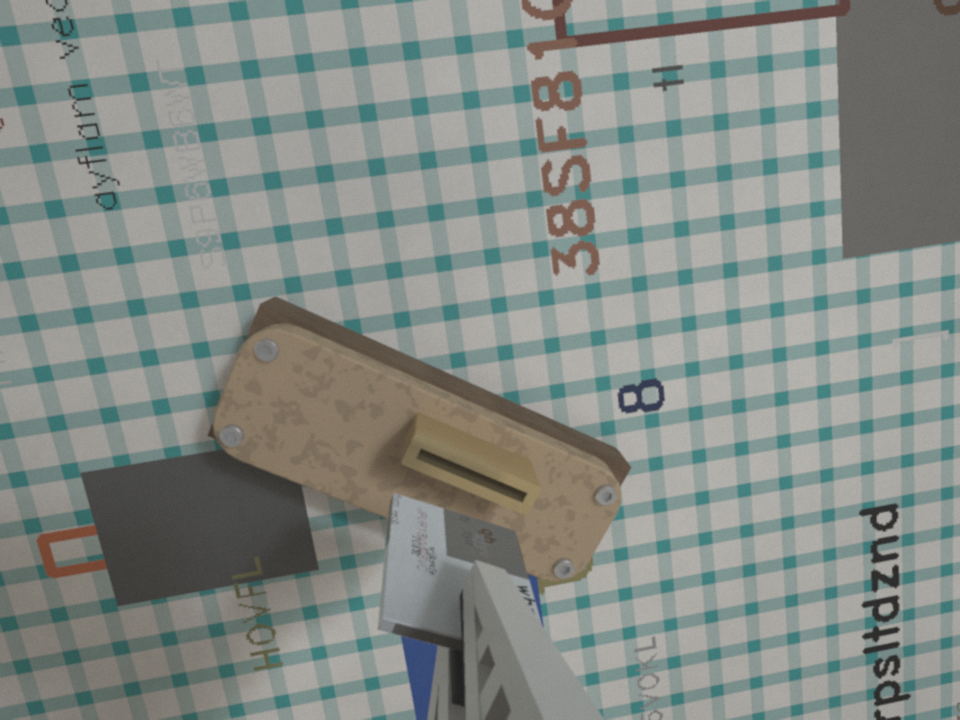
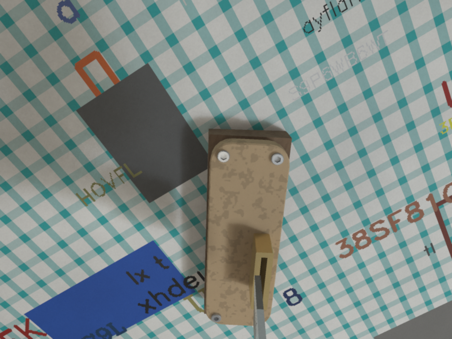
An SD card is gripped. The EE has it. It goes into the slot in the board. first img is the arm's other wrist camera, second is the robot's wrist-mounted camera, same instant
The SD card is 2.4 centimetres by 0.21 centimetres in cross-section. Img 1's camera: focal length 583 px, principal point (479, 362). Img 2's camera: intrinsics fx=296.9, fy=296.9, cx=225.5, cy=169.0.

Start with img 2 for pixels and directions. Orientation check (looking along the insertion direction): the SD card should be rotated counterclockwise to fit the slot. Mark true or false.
False
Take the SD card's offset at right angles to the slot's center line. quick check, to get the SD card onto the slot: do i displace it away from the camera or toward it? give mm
away from the camera, 3.6 mm
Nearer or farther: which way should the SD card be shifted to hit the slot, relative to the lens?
Farther
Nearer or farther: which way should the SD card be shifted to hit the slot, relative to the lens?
Farther
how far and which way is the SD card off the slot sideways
2.8 mm left
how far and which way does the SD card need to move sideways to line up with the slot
2.8 mm right
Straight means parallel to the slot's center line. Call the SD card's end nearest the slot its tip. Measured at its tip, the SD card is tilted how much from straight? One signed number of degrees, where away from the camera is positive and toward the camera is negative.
-3°
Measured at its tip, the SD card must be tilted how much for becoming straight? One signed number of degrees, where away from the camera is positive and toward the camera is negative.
+3°
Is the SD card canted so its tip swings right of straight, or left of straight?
Right
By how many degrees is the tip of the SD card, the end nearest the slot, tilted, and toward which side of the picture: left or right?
2° to the right
